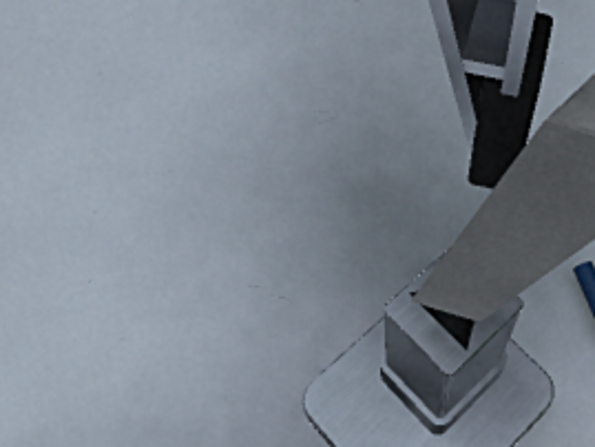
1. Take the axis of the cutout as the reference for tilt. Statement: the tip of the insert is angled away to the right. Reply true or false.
false
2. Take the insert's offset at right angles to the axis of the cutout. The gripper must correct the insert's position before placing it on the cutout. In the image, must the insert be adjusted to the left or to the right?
To the right
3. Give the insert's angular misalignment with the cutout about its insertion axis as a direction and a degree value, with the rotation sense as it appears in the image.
anticlockwise 32 deg
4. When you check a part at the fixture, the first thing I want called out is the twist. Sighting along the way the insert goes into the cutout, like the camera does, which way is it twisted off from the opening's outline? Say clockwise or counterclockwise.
counterclockwise
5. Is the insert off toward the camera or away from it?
toward
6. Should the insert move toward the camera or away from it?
away
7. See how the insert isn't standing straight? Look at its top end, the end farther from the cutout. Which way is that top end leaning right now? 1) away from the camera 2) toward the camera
2
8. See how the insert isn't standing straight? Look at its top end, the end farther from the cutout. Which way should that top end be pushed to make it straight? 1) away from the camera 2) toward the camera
1
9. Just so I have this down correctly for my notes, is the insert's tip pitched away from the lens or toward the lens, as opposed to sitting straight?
Away
